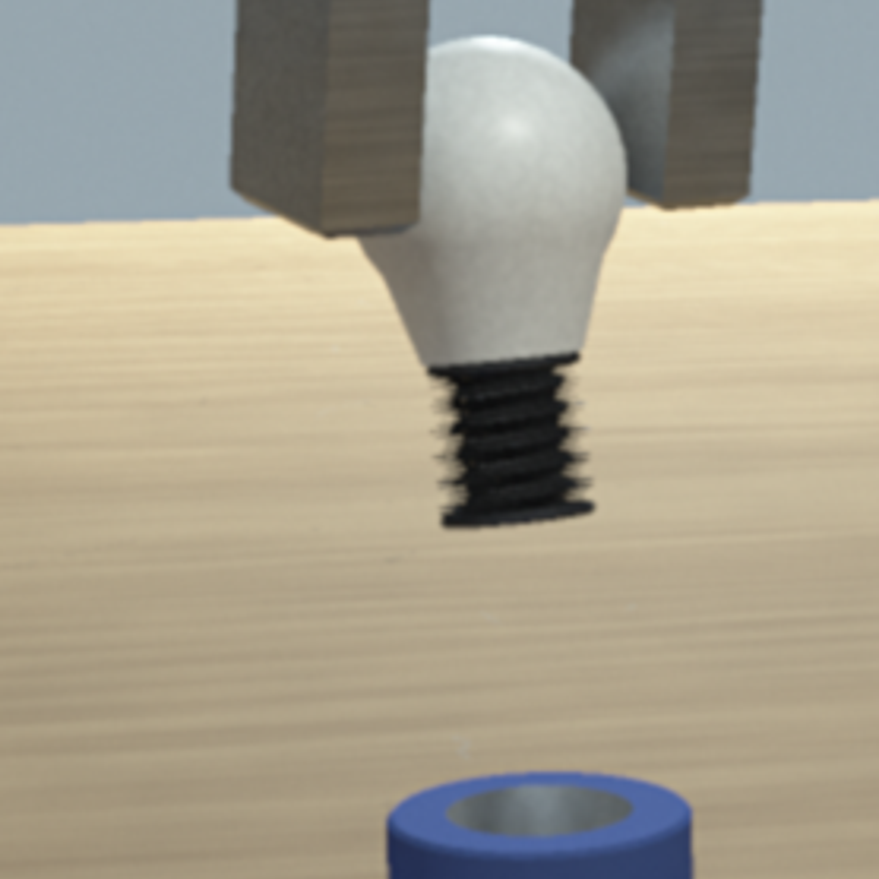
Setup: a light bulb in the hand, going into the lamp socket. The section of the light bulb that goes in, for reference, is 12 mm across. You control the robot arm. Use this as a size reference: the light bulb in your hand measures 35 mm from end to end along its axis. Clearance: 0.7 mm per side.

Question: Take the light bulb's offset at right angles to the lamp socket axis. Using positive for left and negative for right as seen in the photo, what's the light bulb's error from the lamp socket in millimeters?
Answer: +1.1 mm

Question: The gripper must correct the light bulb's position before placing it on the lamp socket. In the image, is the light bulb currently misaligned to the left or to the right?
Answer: To the left

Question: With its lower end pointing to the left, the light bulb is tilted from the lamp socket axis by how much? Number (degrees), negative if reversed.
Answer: -4.6

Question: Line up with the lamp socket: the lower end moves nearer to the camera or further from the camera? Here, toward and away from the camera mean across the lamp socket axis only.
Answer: Nearer

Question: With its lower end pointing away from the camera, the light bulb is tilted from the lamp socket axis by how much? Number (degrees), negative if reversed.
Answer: -7.6

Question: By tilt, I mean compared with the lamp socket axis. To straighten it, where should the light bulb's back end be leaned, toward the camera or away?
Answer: It should be leaned toward the camera.

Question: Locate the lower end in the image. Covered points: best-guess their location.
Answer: (518, 520)

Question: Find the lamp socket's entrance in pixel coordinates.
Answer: (539, 810)

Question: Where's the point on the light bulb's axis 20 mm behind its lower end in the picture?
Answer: (491, 249)

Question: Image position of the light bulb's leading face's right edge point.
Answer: (596, 512)

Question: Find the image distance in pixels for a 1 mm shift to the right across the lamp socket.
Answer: 14.0

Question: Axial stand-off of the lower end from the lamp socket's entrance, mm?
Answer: 19.3 mm

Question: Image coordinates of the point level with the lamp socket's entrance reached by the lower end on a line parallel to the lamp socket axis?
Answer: (523, 777)
